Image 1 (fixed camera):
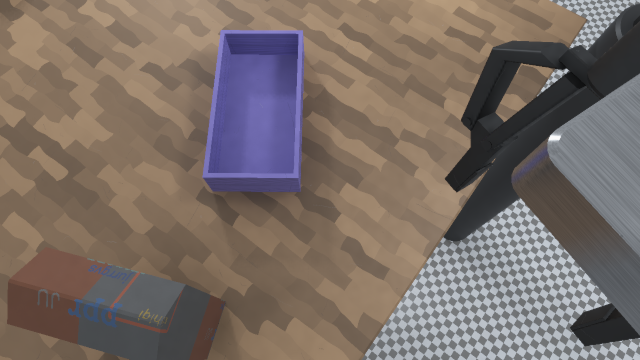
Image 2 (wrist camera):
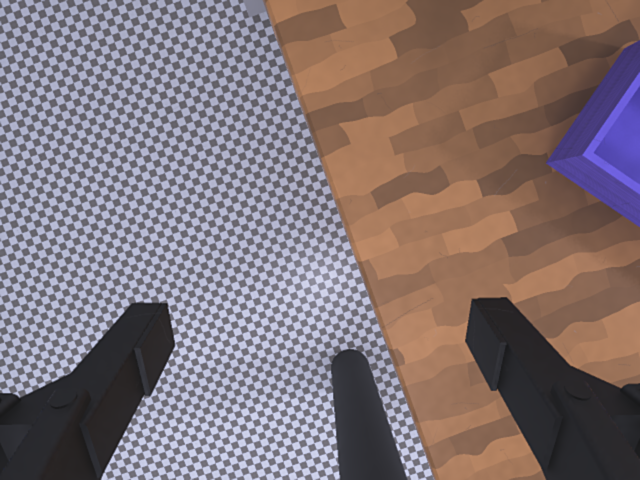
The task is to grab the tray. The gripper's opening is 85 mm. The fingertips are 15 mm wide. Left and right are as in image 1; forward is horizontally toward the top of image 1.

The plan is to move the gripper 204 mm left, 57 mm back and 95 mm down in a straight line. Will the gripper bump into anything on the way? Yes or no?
Yes
